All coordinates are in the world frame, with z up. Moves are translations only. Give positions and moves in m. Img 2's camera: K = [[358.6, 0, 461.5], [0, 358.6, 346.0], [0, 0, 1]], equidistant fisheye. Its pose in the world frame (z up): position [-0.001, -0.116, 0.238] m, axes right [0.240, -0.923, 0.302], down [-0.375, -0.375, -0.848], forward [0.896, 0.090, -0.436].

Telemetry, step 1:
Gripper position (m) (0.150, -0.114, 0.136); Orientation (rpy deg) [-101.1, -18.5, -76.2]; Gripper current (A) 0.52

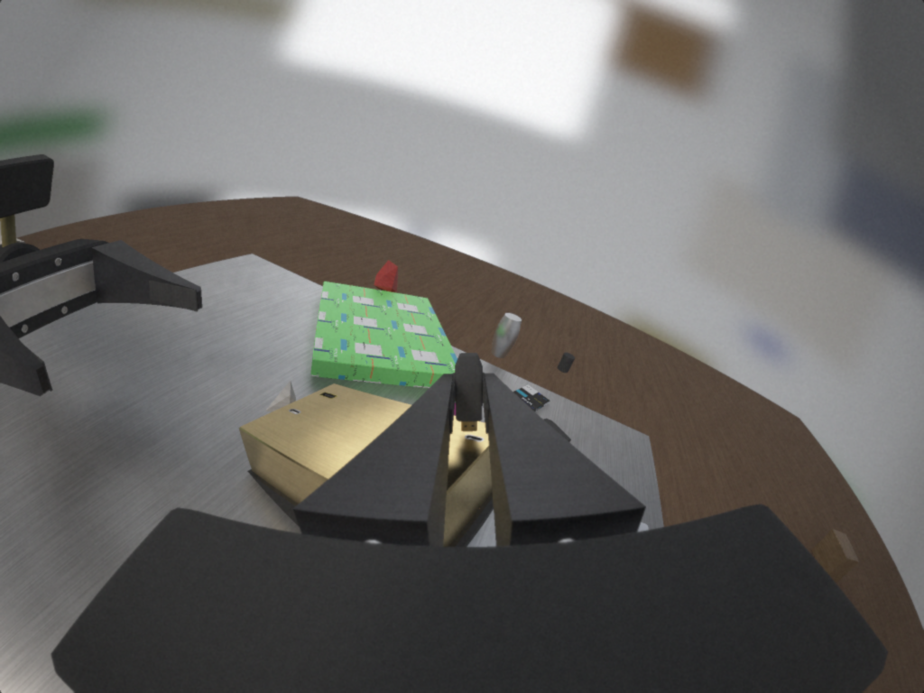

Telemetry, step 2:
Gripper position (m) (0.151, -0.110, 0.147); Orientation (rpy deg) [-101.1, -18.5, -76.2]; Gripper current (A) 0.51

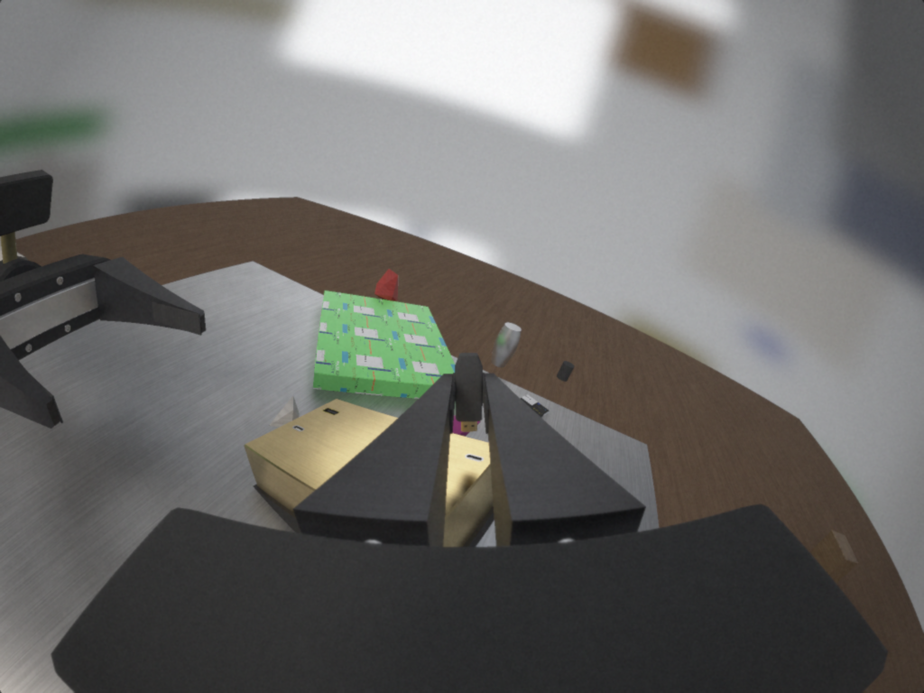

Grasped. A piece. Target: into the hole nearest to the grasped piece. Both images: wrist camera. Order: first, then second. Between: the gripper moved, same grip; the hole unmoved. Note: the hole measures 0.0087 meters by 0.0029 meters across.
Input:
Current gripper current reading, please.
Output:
0.51 A
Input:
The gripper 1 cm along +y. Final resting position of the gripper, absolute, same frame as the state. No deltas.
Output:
(0.151, -0.100, 0.147)
